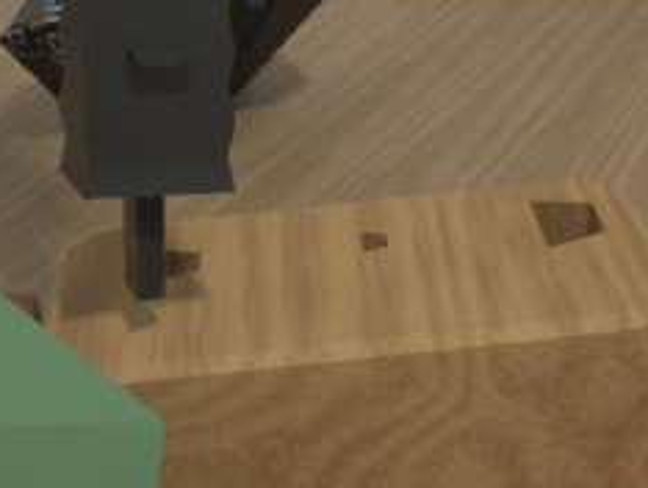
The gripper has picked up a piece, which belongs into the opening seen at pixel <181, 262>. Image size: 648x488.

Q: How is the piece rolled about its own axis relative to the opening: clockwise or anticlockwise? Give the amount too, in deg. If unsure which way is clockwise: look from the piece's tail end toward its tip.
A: 15° anticlockwise

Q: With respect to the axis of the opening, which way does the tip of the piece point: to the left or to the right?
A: Left

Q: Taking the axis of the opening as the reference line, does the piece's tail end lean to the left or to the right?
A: Right

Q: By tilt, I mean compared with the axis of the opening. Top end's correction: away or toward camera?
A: toward

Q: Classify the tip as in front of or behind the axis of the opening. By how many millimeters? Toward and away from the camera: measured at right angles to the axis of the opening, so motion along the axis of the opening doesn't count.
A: 16 mm in front
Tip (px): (145,292)
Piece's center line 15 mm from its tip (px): (144,141)
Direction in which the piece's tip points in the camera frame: [0.00, 0.98, 0.19]
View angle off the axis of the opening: 67°
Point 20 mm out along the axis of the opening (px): (156,84)
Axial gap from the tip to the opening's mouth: 4 mm
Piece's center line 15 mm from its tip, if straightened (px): (124,149)
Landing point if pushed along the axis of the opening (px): (151,328)
